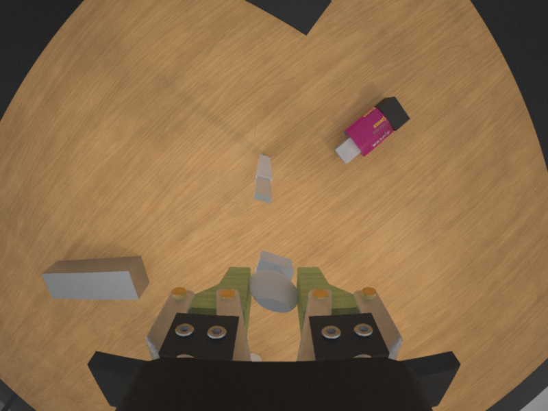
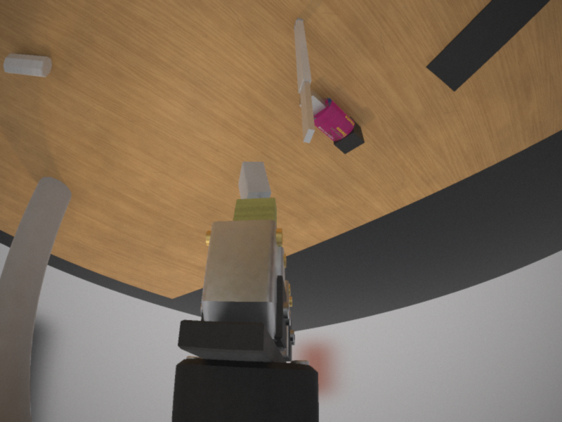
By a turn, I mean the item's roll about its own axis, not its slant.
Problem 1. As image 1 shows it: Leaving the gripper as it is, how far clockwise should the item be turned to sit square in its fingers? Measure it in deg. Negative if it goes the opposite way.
-18
